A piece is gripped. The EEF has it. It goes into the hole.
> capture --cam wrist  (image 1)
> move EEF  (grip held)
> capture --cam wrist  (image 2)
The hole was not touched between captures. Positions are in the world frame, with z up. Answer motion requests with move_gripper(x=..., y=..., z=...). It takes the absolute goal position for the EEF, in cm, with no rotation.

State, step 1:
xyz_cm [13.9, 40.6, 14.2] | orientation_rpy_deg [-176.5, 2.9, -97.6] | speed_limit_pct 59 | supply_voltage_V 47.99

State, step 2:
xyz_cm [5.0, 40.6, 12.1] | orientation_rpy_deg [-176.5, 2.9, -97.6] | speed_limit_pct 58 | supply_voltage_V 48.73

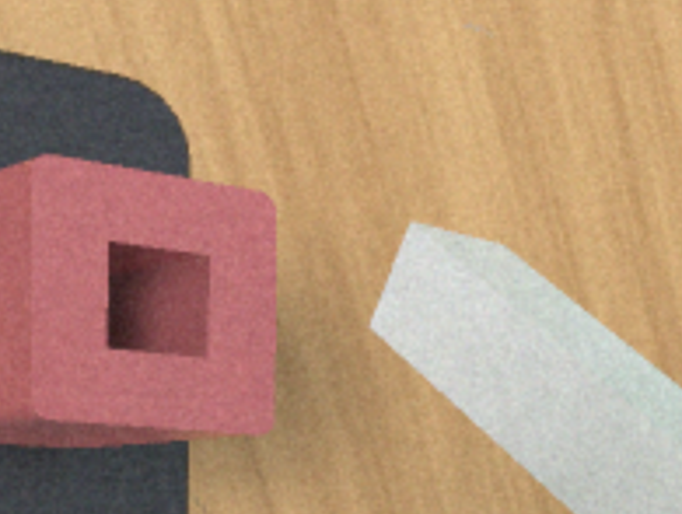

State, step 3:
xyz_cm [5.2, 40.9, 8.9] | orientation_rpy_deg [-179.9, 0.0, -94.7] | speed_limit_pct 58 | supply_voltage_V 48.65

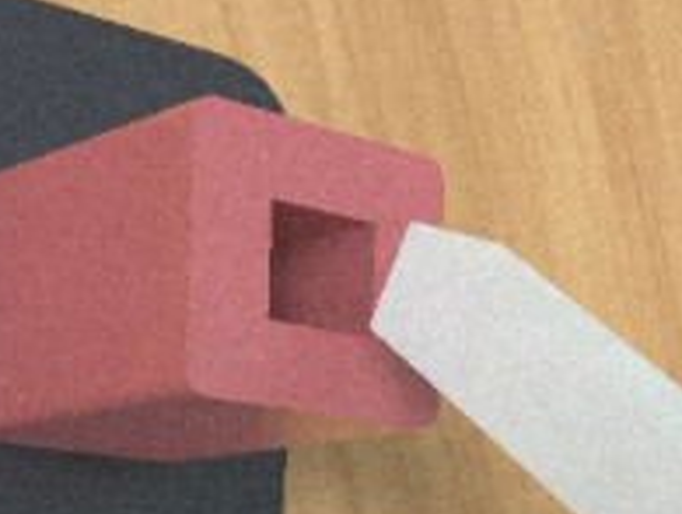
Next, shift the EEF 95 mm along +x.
move_gripper(x=14.7, y=40.9, z=8.9)
